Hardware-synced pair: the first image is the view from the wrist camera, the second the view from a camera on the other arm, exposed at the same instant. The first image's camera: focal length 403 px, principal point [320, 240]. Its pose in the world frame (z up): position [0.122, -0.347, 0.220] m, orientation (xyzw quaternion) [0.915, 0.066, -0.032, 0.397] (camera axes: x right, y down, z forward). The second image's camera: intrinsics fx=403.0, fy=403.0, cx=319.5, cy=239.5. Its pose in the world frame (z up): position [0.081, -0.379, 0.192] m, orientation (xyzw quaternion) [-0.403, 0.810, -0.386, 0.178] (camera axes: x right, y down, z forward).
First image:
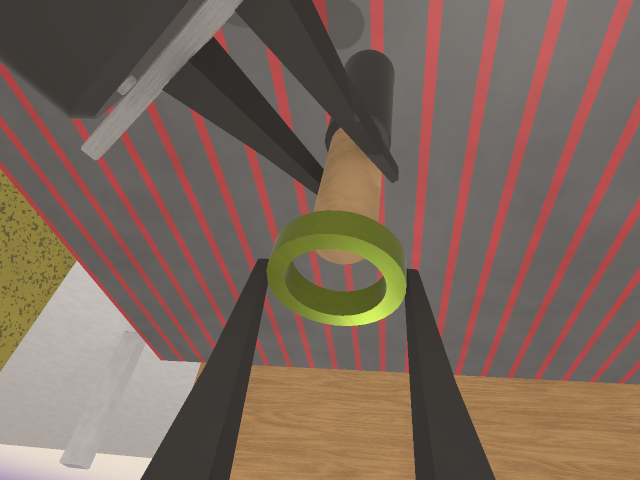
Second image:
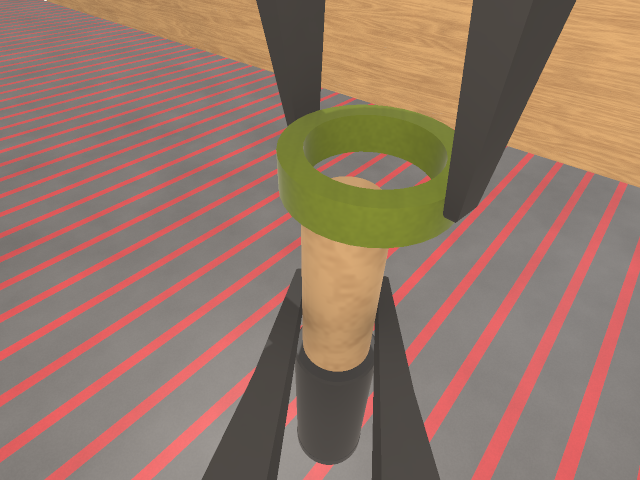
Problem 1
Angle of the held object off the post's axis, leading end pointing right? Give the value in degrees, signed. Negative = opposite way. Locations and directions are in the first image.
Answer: 0

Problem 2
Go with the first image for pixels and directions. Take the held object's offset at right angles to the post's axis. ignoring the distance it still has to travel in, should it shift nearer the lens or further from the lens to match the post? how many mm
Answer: nearer the lens, 5.5 mm

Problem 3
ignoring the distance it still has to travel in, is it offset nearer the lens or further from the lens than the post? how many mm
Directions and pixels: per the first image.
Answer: further from the lens, 5.5 mm
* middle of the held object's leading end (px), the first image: [338, 260]
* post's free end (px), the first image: [340, 245]
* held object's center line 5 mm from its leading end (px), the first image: [336, 274]
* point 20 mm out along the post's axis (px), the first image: [330, 309]
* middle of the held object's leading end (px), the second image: [369, 186]
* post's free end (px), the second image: [348, 197]
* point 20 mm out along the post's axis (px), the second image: [357, 92]
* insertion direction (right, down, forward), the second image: [-0.02, 0.73, 0.68]
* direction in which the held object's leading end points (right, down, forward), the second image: [-0.02, 0.73, 0.68]
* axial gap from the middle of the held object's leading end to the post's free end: 0.1 mm
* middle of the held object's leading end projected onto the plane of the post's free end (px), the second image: [369, 186]
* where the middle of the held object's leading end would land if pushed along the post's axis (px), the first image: [338, 260]

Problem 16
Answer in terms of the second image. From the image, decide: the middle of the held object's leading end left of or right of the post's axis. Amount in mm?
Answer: 3.7 mm right

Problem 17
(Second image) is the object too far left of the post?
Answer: no

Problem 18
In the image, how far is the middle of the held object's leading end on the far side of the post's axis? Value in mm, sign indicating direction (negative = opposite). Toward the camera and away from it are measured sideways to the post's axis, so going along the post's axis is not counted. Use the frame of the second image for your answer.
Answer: 4.0

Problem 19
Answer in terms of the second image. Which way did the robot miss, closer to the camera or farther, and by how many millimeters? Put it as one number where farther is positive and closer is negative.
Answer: +4.0 mm
